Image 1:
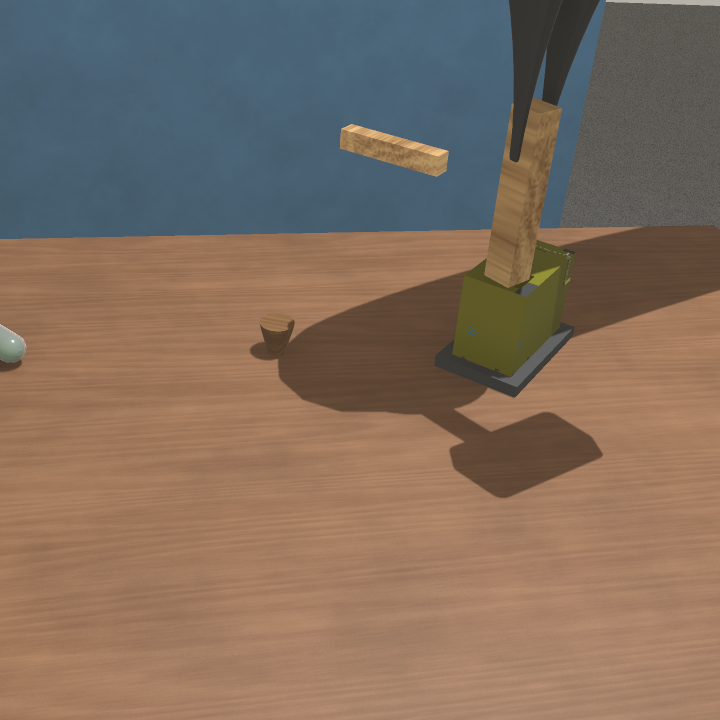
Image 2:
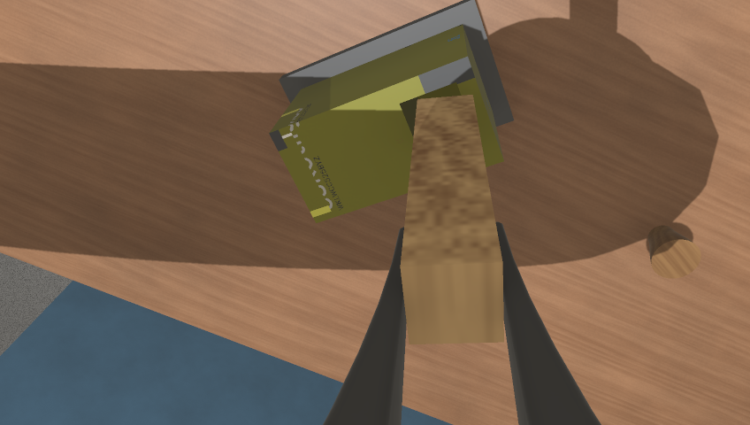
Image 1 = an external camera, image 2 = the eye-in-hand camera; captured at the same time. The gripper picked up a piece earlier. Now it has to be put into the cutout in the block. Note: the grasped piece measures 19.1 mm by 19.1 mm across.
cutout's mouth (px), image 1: [511, 277]
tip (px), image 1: [506, 277]
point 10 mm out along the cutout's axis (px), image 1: [514, 262]
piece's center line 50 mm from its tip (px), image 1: [520, 199]
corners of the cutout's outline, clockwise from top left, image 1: [488, 278], [503, 265], [534, 276], [520, 289]
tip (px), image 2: [446, 123]
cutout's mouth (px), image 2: [437, 120]
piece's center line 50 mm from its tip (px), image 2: [448, 184]
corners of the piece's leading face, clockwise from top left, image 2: [417, 99], [472, 94], [474, 146], [421, 150]
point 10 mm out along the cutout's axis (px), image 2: [437, 130]
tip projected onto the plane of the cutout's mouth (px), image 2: [446, 122]
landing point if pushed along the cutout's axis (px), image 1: [506, 277]

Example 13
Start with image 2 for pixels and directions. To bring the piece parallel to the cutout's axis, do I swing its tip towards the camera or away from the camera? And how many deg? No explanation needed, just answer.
0°

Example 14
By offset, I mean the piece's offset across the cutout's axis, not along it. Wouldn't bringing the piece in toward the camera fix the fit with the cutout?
Yes

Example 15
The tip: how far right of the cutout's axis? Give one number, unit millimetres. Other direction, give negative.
3

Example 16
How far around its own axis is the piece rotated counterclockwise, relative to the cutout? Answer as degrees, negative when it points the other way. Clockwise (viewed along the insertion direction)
-16

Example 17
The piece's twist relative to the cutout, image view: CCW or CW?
CW

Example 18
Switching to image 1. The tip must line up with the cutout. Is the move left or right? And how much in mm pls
right, 3 mm
